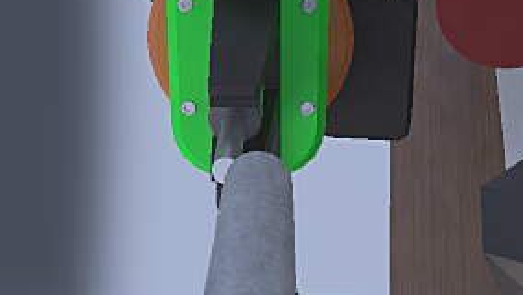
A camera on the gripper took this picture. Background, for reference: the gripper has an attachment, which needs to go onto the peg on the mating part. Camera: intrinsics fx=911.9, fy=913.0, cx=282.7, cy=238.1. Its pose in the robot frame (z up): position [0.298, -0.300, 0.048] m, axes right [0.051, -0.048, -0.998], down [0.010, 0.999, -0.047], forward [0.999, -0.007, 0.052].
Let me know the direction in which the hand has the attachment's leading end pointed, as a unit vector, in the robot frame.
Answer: [0.92, -0.37, 0.07]

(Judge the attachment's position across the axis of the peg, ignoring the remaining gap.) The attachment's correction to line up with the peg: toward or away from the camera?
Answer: Away

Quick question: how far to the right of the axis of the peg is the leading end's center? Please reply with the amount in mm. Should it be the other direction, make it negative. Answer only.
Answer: 6.7

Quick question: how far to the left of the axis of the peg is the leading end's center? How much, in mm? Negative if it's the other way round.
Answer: -6.7

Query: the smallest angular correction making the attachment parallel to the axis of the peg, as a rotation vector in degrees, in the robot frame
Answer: [0, 0, 0]

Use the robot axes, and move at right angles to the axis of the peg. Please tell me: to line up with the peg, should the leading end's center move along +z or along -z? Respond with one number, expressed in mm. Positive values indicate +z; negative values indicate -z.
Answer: 6.8
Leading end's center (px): [258, 184]
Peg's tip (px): [225, 170]
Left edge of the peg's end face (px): [211, 168]
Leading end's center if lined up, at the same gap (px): [222, 187]
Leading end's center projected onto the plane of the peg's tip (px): [259, 167]
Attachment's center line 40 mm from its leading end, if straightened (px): [252, 267]
